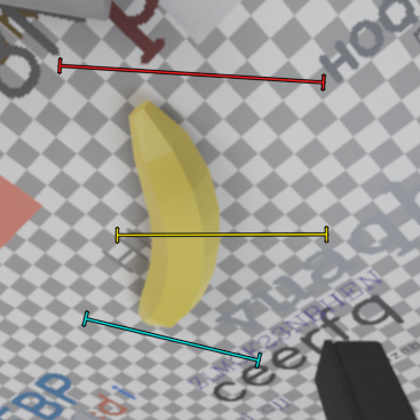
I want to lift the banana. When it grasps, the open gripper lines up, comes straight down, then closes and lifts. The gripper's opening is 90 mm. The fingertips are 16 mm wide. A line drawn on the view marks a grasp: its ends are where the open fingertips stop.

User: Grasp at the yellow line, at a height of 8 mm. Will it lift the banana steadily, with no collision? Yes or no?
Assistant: Yes
